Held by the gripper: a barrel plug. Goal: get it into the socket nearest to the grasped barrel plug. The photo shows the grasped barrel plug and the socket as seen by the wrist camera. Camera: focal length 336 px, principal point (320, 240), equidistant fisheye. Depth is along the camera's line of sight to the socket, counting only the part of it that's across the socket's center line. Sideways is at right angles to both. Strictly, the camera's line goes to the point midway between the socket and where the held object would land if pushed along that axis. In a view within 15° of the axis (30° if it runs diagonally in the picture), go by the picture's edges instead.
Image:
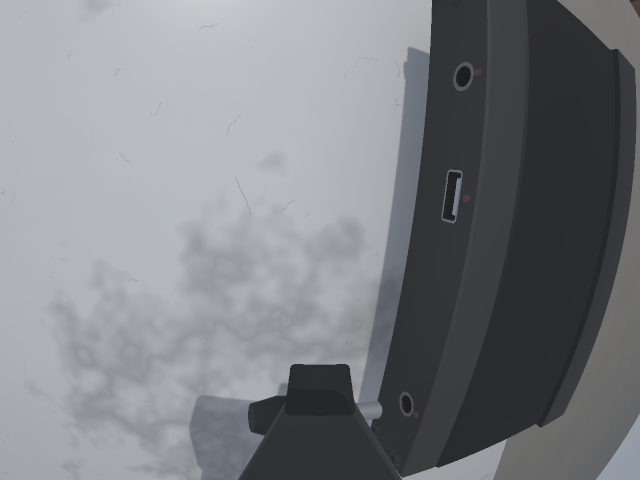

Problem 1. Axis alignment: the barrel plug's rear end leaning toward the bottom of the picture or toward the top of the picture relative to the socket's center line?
up
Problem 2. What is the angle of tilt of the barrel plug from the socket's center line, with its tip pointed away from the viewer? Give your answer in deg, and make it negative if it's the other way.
6
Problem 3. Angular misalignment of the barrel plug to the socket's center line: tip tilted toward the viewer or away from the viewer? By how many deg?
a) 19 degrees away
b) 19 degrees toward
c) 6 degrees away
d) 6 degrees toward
c
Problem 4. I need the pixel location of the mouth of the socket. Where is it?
(406, 404)
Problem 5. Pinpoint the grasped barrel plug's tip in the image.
(379, 409)
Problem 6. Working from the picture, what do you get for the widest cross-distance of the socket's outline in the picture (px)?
18
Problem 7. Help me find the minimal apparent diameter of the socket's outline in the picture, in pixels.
10
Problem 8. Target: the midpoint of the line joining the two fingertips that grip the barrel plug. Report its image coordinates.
(319, 408)
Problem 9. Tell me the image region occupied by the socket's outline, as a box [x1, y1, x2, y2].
[401, 395, 411, 413]
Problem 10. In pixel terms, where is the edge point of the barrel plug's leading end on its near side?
(382, 408)
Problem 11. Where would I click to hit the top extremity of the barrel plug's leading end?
(378, 403)
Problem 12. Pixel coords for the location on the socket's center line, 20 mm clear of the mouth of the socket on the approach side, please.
(348, 415)
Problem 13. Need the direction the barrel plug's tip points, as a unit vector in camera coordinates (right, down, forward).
[0.92, 0.14, 0.38]
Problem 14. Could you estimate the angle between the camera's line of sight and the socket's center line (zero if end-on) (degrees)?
59
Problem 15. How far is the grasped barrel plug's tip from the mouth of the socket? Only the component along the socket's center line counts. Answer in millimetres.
9.7 mm
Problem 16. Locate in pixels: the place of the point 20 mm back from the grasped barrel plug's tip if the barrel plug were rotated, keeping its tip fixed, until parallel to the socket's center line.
(316, 419)
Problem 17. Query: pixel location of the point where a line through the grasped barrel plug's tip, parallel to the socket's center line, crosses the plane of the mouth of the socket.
(405, 403)
